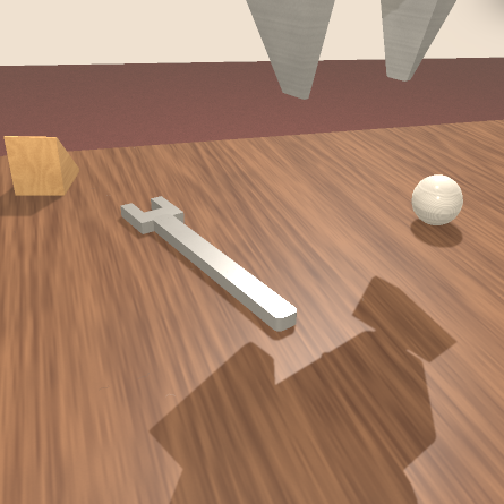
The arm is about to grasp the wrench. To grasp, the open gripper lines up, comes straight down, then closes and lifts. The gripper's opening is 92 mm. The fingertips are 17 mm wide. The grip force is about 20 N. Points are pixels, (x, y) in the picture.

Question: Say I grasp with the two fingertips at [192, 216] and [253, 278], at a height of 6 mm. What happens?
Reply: A finger hits the wrench on the way in.
